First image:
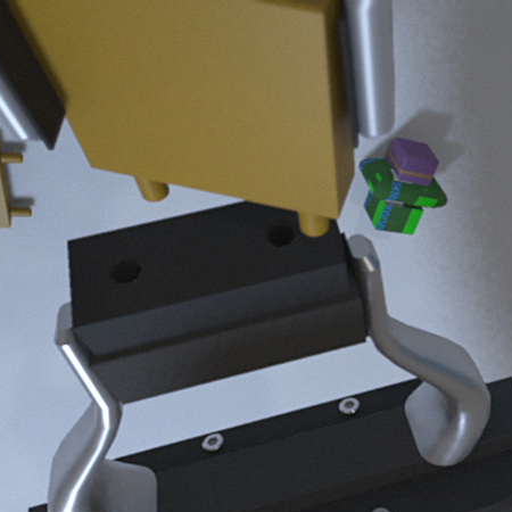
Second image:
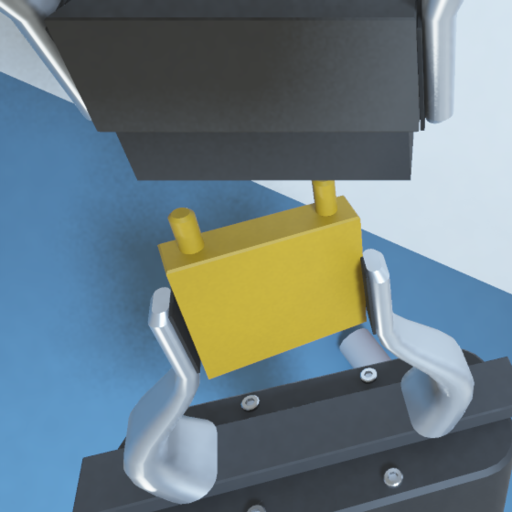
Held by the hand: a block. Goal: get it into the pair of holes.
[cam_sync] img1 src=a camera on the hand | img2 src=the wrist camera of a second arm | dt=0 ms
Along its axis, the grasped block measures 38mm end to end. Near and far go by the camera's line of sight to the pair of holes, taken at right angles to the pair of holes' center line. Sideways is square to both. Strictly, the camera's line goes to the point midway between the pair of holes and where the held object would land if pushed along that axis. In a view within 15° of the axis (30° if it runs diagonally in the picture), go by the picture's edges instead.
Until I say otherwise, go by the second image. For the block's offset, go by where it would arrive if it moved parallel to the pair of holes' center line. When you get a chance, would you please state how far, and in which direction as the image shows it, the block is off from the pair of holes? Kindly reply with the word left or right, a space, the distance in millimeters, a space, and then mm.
left 6 mm
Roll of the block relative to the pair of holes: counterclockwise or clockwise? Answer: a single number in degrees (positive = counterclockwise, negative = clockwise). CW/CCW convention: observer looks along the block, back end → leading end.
-29.2
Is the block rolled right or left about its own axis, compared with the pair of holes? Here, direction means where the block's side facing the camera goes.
Right
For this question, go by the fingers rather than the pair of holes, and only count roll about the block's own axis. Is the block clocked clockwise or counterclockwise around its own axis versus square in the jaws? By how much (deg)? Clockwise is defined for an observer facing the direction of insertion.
Clockwise, 13.0 degrees
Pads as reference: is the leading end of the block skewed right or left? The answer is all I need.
Right
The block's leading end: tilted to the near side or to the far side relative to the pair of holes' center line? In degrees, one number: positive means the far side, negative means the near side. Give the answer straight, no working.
-1.1
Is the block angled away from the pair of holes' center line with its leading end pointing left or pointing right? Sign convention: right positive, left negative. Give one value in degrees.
2.8
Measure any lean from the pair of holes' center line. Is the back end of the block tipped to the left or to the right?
left
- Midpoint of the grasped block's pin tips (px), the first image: [235, 210]
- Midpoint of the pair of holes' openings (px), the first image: [204, 251]
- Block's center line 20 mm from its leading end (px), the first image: [205, 102]
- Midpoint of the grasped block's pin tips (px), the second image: [255, 194]
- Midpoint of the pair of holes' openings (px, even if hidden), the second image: [285, 150]
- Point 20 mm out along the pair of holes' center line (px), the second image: [306, 244]
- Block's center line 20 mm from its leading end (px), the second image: [273, 277]
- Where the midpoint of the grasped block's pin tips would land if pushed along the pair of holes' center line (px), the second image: [243, 152]
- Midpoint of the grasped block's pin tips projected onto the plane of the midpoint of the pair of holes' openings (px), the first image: [247, 244]
